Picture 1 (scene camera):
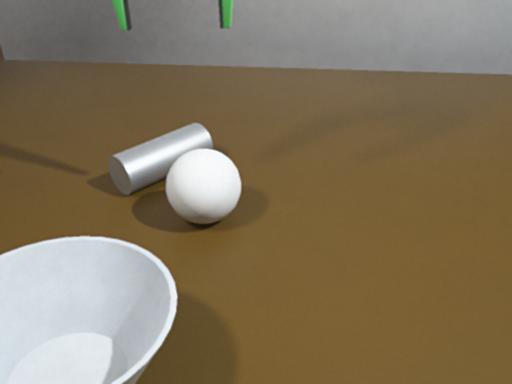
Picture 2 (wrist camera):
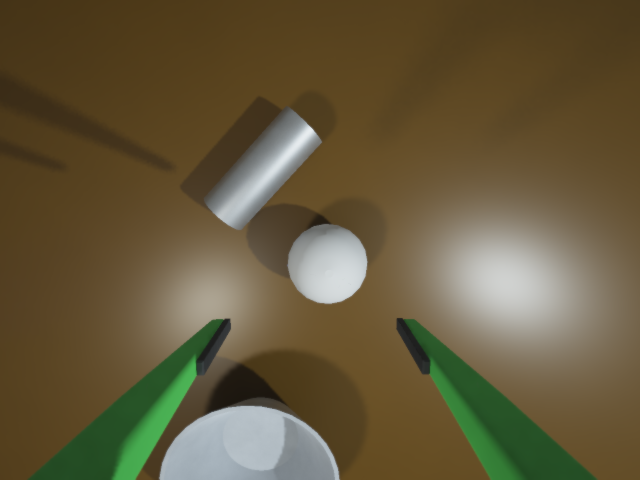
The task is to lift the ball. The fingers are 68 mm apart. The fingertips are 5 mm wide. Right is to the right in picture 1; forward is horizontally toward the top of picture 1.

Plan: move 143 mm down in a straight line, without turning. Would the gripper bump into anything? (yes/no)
yes
